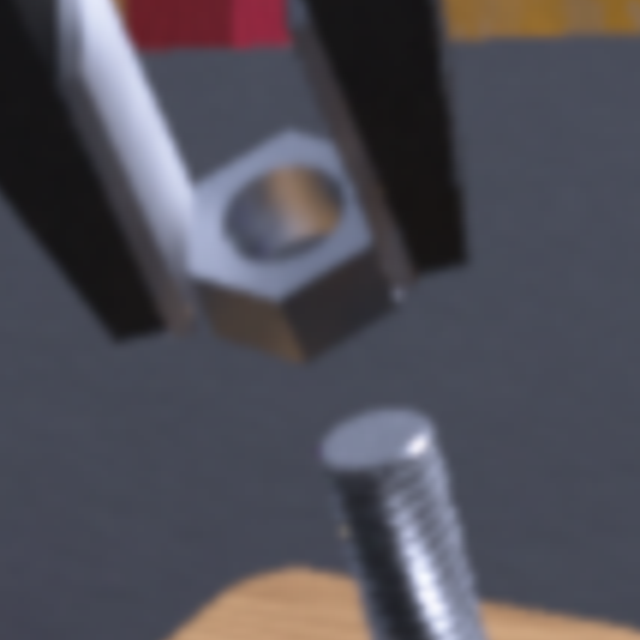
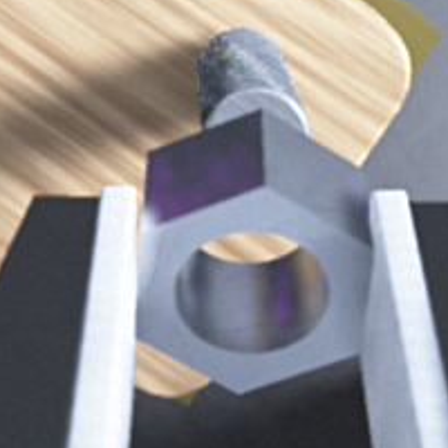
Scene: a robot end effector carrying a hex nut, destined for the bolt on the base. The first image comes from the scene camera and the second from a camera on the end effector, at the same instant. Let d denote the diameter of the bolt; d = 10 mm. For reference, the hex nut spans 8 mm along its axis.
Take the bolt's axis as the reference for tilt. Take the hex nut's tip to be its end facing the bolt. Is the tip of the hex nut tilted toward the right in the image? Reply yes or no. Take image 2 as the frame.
yes
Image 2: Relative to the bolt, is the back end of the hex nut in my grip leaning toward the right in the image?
No
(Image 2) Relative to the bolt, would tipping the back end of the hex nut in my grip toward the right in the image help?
Yes
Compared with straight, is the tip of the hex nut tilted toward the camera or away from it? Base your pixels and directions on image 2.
The tip is tilted 20° toward the camera.
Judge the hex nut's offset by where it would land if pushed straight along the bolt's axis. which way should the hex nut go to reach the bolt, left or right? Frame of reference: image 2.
right
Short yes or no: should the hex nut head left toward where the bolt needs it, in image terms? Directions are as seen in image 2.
No
